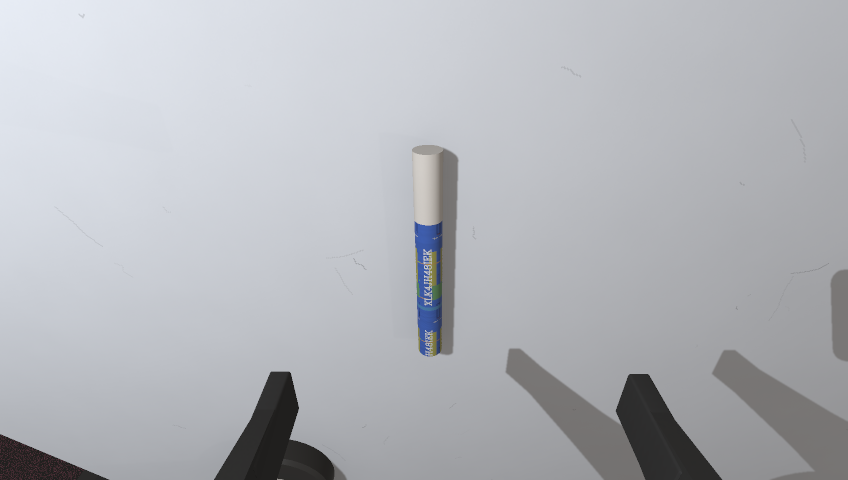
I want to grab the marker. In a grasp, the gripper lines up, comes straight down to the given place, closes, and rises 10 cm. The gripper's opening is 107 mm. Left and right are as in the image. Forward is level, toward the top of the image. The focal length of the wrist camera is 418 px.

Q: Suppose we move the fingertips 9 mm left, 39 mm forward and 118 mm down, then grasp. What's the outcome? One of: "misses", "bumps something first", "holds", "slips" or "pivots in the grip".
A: holds

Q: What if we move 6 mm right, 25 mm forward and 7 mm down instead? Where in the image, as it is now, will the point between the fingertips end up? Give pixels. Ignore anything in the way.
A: [478, 319]

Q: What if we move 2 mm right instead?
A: [463, 391]

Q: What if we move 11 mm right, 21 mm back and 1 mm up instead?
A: [486, 434]

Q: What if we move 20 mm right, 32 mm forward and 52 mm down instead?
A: [504, 230]
